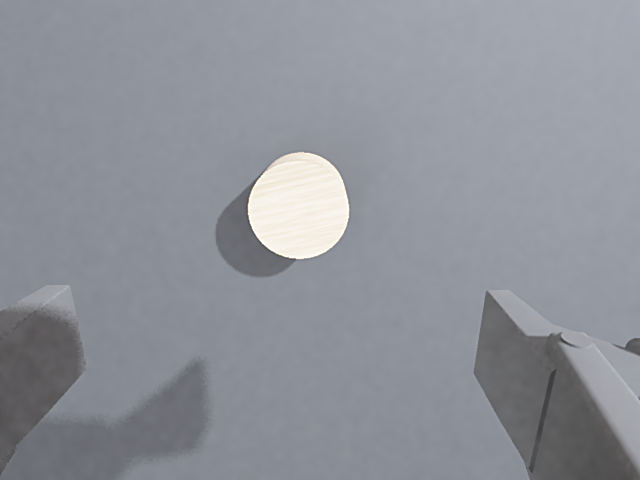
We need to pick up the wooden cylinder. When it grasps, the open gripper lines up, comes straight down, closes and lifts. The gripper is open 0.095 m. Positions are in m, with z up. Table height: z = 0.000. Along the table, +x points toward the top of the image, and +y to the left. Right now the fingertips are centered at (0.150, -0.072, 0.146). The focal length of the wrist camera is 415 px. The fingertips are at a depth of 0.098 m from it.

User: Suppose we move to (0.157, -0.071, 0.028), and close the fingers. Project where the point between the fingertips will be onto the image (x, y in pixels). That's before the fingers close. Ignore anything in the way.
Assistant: (301, 193)

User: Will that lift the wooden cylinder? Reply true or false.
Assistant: true

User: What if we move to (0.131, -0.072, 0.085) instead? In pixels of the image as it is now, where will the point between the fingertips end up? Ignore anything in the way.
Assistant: (296, 290)

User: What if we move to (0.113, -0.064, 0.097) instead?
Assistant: (276, 346)

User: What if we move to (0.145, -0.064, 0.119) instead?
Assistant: (262, 297)

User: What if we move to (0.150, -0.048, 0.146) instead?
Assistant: (178, 330)

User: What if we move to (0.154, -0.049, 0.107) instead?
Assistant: (219, 256)

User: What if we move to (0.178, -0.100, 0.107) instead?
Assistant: (382, 183)

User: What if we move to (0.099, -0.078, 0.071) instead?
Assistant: (314, 341)
